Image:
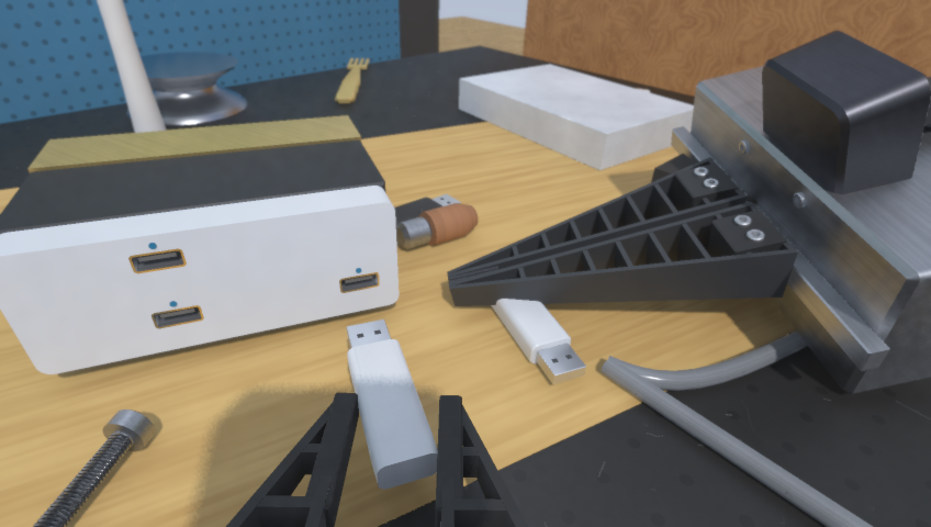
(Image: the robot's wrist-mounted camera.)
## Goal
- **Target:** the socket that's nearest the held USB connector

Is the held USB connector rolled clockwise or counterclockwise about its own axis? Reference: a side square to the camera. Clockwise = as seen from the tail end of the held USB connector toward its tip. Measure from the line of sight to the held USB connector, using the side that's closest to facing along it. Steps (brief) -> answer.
Across its tip, its midline runs from (346, 331) to (384, 324)
Square to the camera, that would run from (347, 333) to (384, 322)
So it's rolled about 8° clockwise
Final answer: Clockwise
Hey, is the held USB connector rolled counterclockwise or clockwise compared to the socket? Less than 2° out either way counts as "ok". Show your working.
Across its tip, its midline runs from (346, 331) to (384, 324)
Matched to the socket, that would run from (346, 331) to (384, 324)
So it's rolled about 0°
Final answer: ok
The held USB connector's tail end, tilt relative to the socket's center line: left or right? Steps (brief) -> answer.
Tip at (366, 327)
50 mm back along its center line: (405, 458)
If it were straight, that would be at (411, 457)
The difference has a component of 6.2 px left
At about 4.27 px/mm, that's 6.2 / 4.27 = 1.5 mm
Its tail end leans asin(1.5 / 50) = 2° that way, so its tip points right
Final answer: Left
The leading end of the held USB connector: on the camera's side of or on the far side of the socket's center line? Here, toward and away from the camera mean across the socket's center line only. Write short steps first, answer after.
Tip at (366, 327), socket at (359, 282)
Gap along the axis ≈ 21.2 mm
Pushed straight in, it lands at (352, 289)
Its miss has a component of 4.4 px away from the camera
Scale that way ≈ 2.31 px/mm
Offset = 4.4 / 2.31 = 1.9 mm
Final answer: Far side
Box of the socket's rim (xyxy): [340, 273, 377, 291]
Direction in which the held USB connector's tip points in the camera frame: [-0.34, -0.53, 0.78]
